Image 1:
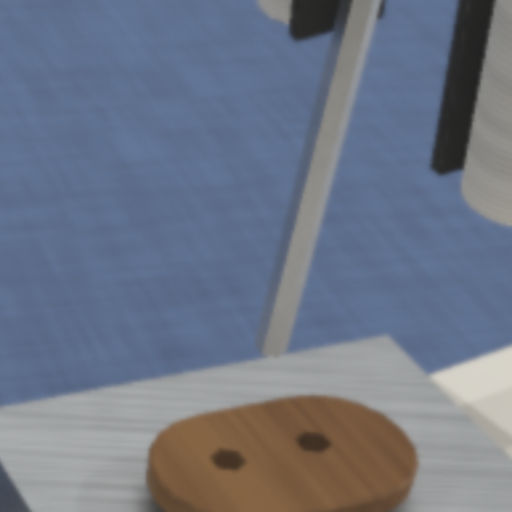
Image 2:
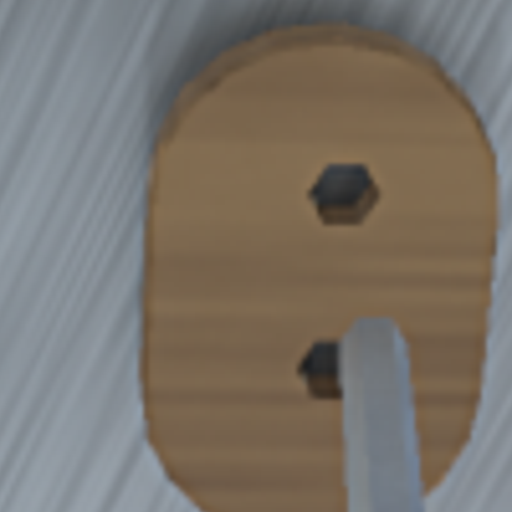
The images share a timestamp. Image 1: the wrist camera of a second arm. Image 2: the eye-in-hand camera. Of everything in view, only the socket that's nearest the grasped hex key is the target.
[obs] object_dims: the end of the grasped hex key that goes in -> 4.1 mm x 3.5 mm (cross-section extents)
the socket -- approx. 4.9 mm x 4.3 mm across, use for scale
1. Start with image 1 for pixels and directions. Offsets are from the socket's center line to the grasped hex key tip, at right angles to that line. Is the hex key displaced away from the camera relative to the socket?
Yes

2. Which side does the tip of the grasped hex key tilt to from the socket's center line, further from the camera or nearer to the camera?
Further

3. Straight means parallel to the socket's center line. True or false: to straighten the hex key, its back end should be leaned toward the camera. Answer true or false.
false

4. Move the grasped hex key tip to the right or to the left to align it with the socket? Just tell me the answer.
Left

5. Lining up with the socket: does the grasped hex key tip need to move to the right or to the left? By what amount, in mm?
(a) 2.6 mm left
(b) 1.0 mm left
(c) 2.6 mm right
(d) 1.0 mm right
a

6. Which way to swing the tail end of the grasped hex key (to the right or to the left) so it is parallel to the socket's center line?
Left

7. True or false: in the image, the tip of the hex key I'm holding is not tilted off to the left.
False

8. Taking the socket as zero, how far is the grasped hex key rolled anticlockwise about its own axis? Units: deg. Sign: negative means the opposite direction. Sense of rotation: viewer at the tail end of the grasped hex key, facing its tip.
+0.8
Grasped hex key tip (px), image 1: (269, 349)
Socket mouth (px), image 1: (228, 459)
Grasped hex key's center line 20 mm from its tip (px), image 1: (305, 213)
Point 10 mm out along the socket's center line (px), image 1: (239, 396)
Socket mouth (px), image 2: (344, 194)
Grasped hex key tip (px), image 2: (373, 342)
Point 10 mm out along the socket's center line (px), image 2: (363, 253)
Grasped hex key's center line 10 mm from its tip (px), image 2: (378, 413)
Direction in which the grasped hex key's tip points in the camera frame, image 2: [-0.06, -0.42, 0.90]
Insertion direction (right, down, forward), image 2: [-0.15, -0.43, 0.89]
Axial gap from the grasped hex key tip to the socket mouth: 16.5 mm
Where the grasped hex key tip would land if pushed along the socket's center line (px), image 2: (341, 239)
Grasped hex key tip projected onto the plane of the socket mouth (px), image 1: (249, 455)

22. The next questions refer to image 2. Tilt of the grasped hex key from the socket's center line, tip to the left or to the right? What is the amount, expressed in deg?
5.1° right

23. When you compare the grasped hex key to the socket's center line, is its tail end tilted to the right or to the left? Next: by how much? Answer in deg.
5.1° left

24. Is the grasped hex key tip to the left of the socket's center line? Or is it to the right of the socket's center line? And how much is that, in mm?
1.1 mm left

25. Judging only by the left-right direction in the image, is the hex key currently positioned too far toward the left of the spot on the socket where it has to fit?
Yes
